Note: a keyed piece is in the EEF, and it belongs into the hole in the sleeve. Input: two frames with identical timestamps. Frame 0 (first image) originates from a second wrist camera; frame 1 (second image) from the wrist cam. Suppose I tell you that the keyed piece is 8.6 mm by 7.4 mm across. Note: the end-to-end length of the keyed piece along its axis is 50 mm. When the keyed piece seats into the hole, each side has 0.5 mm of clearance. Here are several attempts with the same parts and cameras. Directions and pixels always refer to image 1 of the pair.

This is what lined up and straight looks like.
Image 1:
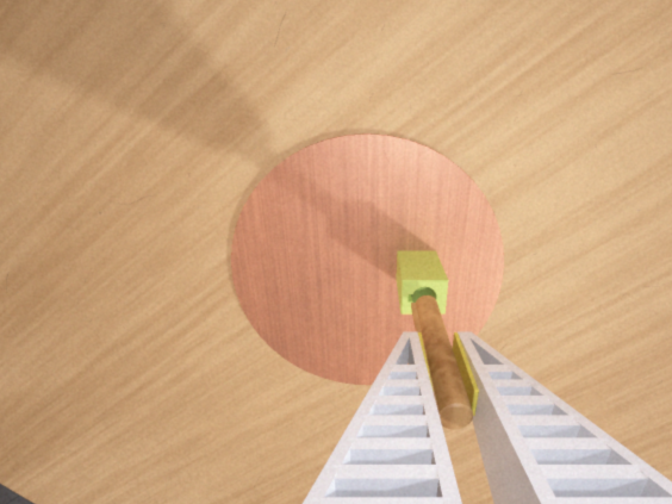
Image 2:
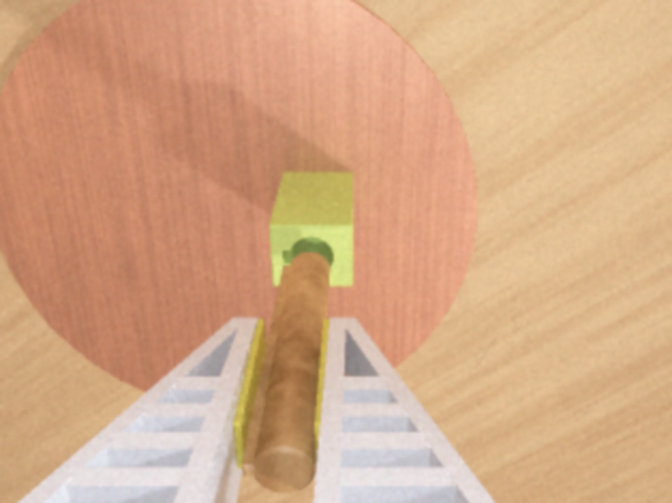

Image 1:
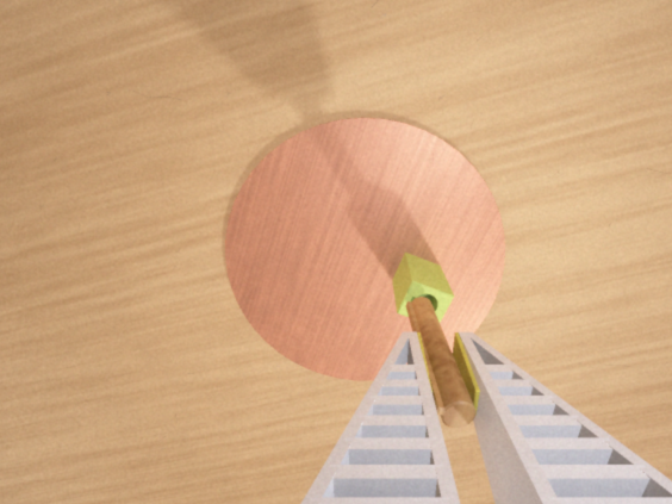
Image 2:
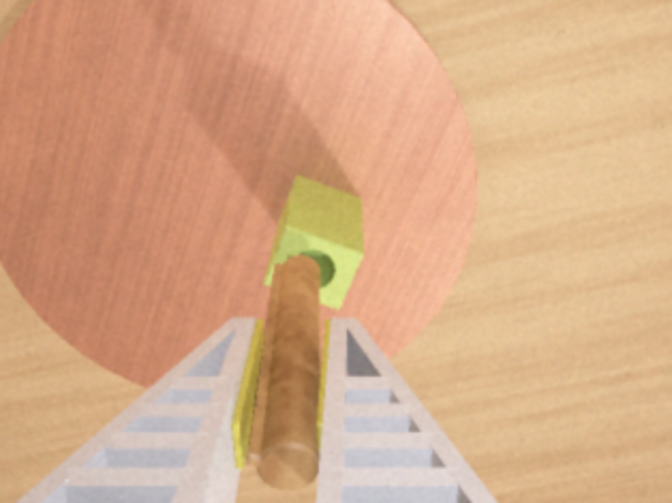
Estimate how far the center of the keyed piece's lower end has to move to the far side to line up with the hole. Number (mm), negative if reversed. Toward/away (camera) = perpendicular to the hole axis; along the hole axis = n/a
2

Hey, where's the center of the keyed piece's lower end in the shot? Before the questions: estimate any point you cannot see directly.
(420,306)

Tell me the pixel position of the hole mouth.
(425,305)

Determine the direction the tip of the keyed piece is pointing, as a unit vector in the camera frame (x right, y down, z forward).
[-0.05, -0.42, 0.91]

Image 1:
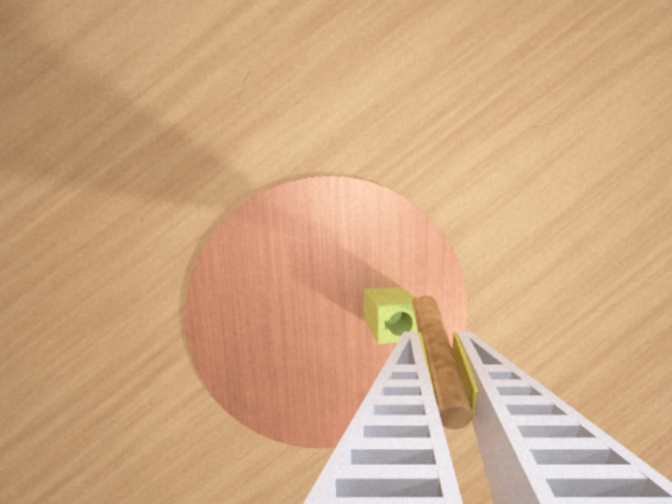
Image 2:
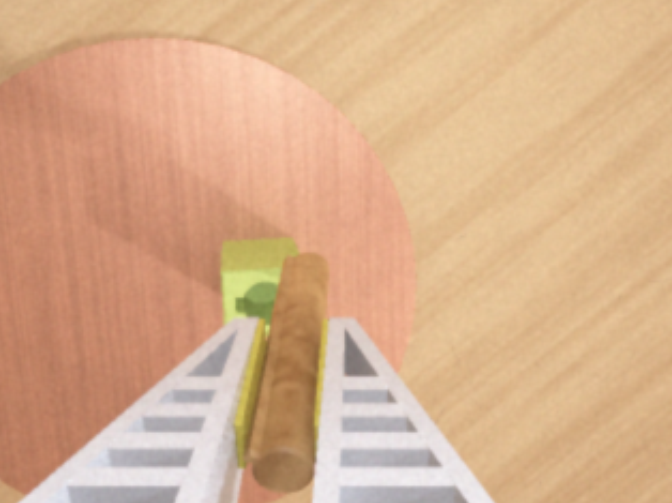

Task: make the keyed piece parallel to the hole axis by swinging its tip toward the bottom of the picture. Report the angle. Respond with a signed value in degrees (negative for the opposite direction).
15

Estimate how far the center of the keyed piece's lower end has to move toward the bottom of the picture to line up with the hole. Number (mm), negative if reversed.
6

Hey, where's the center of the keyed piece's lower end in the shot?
(425,304)

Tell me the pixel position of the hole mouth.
(400,323)

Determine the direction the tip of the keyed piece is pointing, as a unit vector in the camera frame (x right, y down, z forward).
[0.00, -0.44, 0.90]

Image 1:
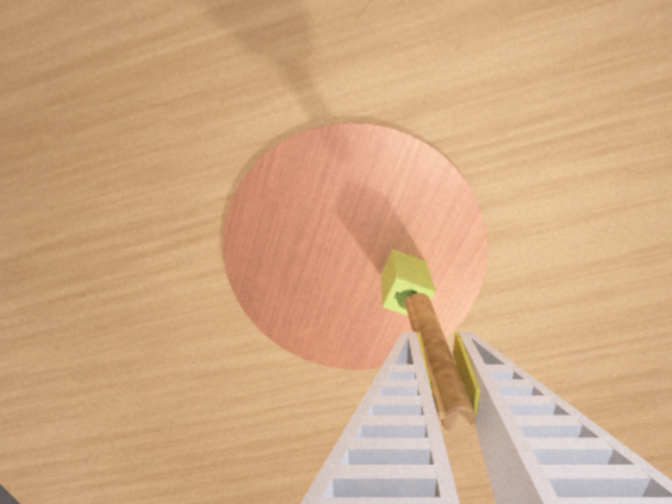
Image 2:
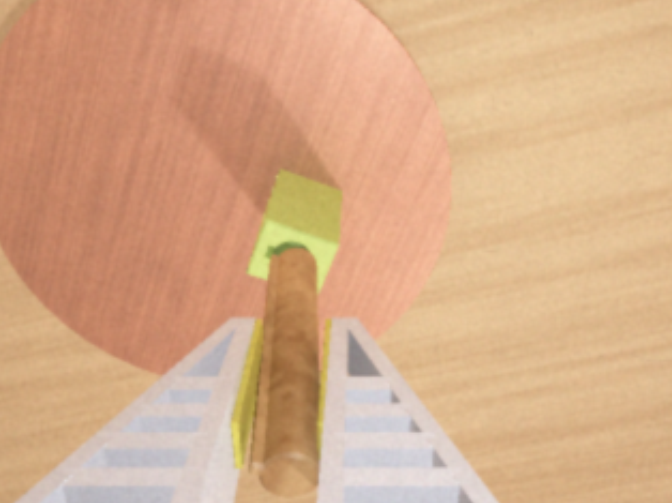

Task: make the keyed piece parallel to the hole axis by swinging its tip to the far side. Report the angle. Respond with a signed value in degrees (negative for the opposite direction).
3

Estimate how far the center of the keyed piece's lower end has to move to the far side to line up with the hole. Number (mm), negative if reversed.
5

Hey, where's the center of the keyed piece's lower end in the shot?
(418,302)

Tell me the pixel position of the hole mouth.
(408,299)

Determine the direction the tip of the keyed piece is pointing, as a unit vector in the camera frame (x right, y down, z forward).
[-0.06, -0.47, 0.88]

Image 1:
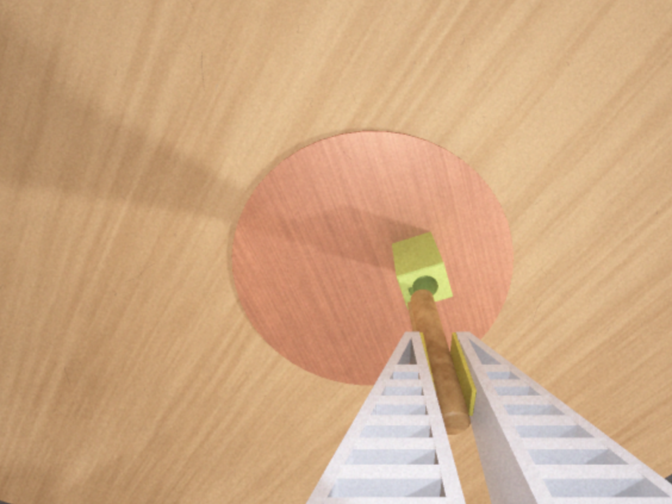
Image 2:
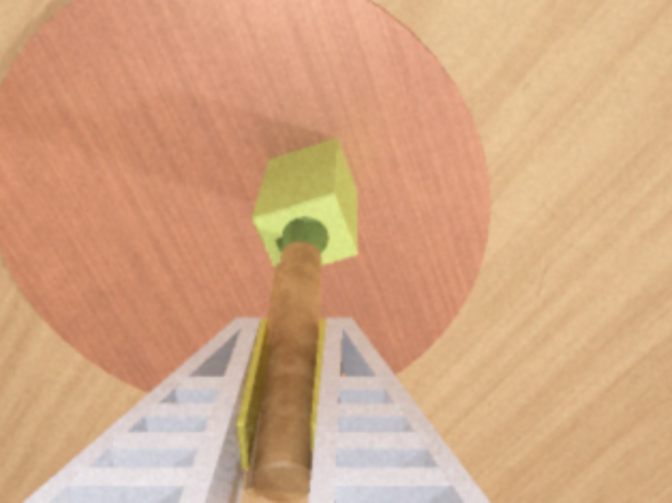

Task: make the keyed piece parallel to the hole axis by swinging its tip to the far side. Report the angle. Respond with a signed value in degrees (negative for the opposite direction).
3

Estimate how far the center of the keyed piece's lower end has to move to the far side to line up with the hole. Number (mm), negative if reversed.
-3

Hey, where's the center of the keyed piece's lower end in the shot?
(421,298)

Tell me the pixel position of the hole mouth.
(425,287)

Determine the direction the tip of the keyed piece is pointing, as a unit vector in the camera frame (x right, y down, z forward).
[-0.03, -0.52, 0.85]
